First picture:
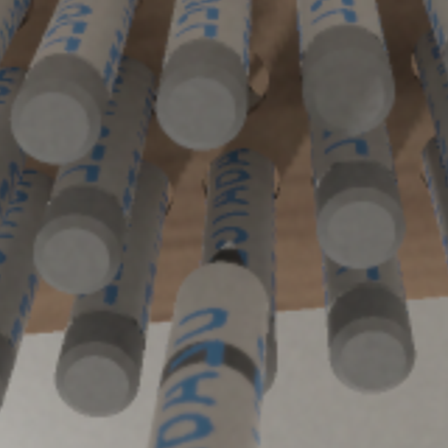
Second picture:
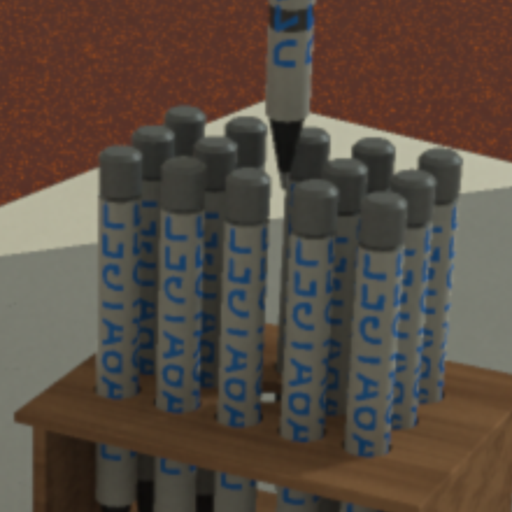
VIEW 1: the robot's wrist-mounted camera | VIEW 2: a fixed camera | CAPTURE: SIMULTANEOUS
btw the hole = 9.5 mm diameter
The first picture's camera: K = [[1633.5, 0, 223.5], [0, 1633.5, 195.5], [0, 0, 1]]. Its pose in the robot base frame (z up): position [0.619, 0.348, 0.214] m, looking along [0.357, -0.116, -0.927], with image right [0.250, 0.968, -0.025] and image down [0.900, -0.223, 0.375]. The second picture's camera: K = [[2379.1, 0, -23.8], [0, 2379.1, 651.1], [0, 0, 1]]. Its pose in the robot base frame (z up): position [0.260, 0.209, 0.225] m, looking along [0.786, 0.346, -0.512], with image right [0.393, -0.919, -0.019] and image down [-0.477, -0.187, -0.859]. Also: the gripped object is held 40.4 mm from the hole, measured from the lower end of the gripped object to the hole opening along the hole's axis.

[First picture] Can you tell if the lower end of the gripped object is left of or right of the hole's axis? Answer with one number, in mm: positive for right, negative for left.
1.2
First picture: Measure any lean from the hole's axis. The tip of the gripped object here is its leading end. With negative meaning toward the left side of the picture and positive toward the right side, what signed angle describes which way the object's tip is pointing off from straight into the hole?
+2°
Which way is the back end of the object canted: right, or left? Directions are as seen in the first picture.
It's canted left.
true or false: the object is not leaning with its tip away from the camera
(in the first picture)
false
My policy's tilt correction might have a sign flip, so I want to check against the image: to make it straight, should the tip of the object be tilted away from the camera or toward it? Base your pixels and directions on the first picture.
The tip should be tilted toward the camera.
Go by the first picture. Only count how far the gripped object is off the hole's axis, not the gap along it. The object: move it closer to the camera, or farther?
Closer
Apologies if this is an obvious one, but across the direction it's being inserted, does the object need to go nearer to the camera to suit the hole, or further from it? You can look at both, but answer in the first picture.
nearer
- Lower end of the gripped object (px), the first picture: (230, 245)
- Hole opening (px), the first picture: (229, 82)
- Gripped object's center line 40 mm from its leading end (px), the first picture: (205, 434)
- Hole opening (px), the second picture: (268, 391)
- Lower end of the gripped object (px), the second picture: (283, 189)
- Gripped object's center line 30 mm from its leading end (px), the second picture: (290, 35)
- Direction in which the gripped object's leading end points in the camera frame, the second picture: [0.03, 0.83, 0.56]
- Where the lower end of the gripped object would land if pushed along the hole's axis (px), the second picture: (274, 383)
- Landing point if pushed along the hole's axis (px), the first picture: (237, 110)
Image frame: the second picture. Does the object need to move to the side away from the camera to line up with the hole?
No
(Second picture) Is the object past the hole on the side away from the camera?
Yes
